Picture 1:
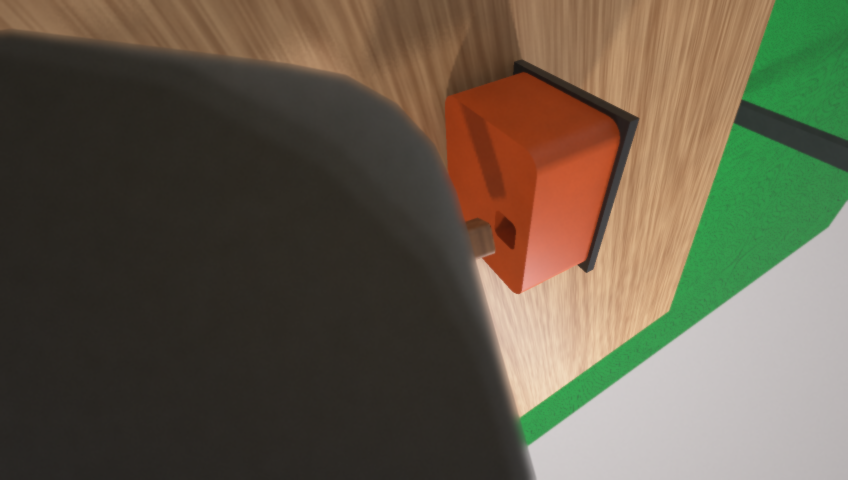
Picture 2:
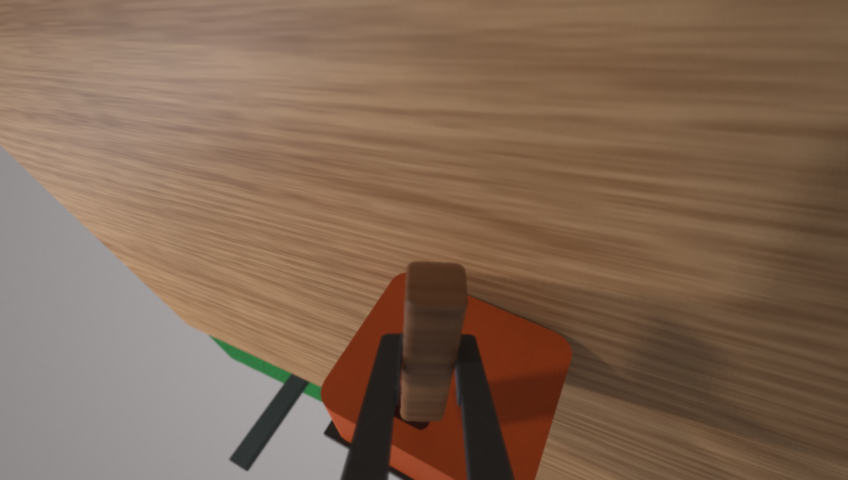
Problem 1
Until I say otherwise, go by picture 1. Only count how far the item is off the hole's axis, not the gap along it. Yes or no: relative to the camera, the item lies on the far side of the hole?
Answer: No
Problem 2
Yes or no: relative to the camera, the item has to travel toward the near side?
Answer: No
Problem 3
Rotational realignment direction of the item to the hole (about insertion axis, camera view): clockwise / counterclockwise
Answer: clockwise
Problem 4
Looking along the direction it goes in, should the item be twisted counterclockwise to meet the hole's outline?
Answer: No.
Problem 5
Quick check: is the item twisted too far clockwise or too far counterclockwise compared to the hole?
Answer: counterclockwise
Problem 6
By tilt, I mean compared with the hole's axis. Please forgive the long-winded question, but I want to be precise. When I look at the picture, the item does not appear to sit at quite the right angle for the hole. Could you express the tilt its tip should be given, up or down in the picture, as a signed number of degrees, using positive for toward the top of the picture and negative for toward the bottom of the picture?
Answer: +5°
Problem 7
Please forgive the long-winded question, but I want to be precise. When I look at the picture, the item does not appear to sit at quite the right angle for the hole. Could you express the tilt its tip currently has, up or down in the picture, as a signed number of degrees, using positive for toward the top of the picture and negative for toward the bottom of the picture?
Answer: -5°
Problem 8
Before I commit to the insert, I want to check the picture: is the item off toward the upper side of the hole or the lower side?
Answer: It's off toward the upper side in the picture.
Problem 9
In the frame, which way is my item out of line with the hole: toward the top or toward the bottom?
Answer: top
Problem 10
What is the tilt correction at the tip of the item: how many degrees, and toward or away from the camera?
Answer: 4° away from the camera
